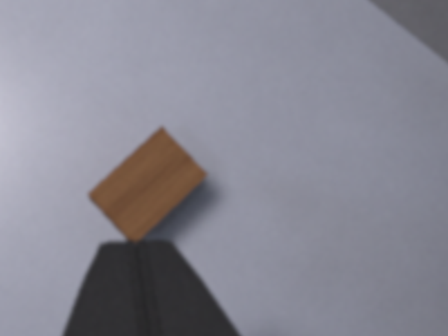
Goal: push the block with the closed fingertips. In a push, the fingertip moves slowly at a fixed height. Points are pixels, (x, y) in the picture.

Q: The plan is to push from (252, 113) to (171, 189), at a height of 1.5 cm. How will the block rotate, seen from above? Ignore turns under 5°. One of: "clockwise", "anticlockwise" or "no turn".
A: clockwise
